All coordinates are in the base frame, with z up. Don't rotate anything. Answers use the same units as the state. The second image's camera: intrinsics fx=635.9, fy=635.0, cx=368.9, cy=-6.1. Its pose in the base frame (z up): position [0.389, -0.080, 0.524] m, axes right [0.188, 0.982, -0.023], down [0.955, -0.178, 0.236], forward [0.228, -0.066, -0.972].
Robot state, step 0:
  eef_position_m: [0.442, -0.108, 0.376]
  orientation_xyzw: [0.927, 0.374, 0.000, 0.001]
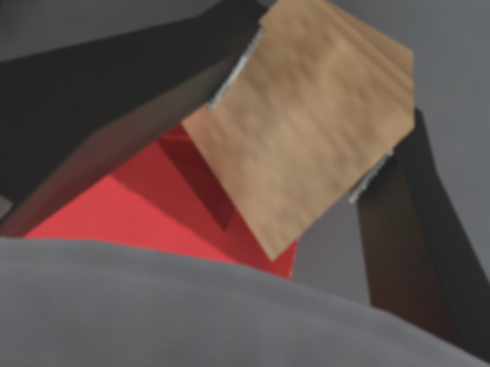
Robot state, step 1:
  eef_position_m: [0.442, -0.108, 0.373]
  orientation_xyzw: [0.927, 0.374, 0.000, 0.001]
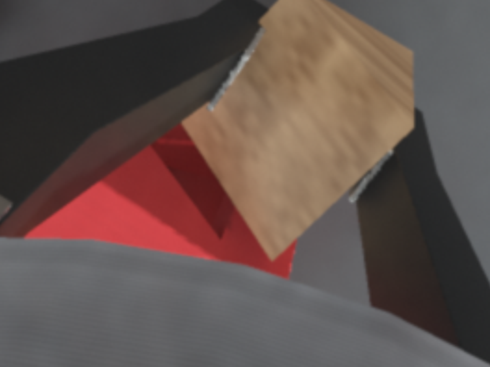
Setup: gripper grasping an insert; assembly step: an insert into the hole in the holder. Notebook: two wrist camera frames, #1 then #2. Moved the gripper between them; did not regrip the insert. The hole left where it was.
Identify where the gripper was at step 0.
[0.442, -0.108, 0.376]
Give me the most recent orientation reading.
[0.927, 0.374, 0.000, 0.001]
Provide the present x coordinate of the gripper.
0.442 m
